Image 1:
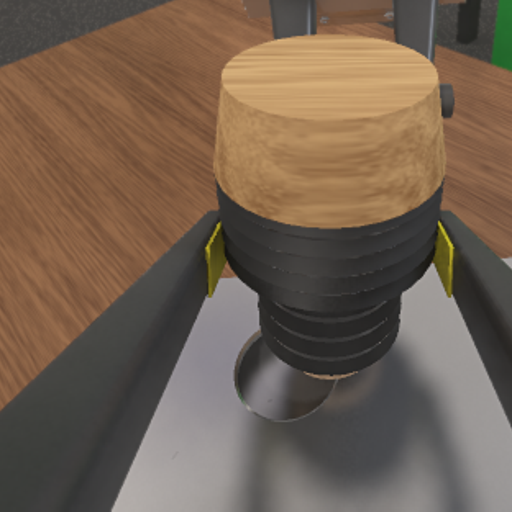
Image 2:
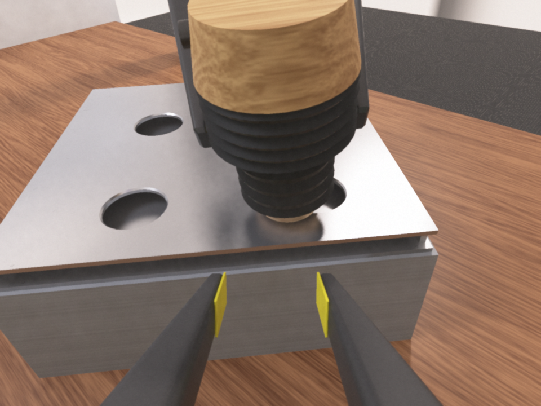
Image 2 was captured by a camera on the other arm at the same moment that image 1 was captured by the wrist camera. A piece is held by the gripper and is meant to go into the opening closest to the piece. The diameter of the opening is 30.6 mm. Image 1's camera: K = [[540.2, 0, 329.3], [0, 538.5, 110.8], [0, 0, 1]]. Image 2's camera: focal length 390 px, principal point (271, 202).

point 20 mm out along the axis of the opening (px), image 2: (315, 157)
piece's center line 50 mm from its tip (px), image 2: (279, 108)
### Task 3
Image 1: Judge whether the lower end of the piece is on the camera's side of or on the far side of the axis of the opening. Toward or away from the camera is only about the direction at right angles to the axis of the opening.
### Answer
far side
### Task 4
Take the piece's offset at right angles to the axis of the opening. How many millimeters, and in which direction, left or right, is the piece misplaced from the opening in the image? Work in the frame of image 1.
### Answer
14.3 mm, right
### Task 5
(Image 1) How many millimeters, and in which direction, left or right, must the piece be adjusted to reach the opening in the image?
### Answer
14.3 mm, left
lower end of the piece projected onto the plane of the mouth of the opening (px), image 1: (330, 342)
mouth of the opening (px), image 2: (313, 191)
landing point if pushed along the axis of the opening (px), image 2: (288, 202)
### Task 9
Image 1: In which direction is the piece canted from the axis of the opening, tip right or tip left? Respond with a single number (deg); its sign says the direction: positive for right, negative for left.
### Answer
-5
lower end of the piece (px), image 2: (288, 199)
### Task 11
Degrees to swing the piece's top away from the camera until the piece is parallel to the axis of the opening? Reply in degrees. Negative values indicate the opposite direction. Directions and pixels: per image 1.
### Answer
-7
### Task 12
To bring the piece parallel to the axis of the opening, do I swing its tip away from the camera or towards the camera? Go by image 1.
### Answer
away
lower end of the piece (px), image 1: (329, 337)
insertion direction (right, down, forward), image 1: [0.07, 0.81, 0.58]
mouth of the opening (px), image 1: (286, 366)
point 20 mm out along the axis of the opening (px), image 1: (278, 328)
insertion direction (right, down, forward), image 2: [0.04, 0.78, 0.62]
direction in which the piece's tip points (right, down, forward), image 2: [0.10, 0.68, 0.73]
